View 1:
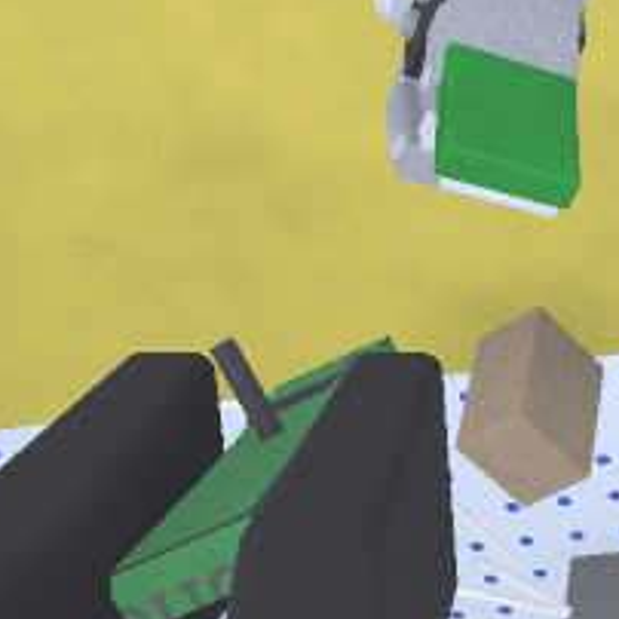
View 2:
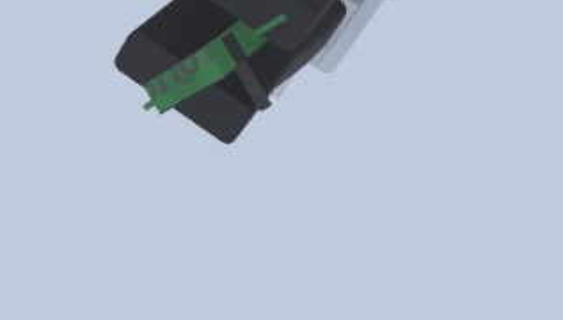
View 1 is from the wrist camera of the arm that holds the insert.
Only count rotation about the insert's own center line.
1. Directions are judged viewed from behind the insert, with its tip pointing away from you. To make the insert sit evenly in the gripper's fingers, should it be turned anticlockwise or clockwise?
Clockwise
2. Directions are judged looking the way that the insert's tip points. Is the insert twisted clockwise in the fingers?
No
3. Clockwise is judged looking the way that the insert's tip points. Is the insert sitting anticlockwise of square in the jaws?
Yes
